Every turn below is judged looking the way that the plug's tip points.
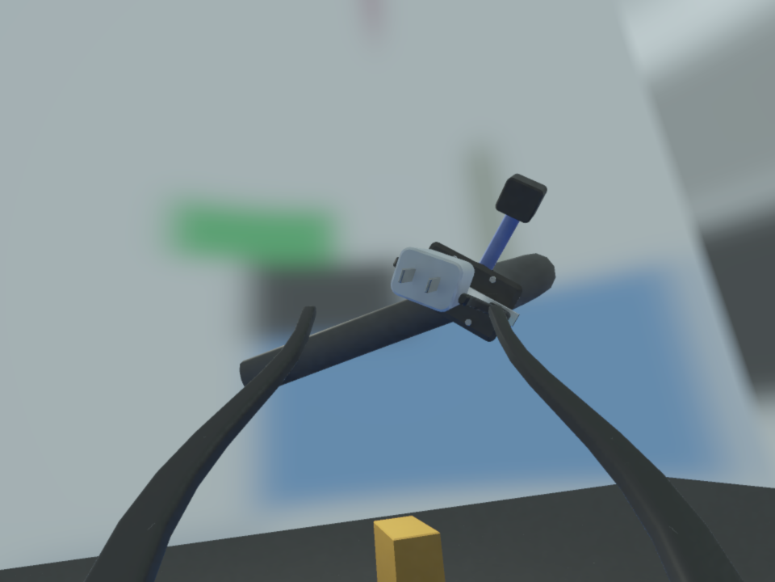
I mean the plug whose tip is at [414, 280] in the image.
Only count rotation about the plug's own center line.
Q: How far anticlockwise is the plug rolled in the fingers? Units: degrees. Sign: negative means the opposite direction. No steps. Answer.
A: -9
